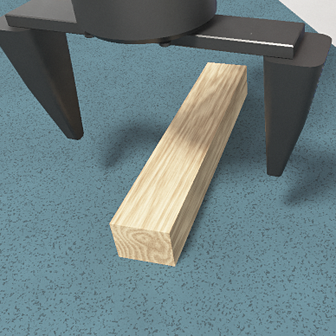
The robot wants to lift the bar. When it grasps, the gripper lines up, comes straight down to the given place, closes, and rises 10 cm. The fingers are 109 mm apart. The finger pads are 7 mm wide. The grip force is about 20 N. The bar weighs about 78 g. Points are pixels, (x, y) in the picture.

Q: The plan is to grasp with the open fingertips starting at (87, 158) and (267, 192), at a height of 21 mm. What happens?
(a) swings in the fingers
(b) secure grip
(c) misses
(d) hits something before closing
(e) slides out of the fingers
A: b
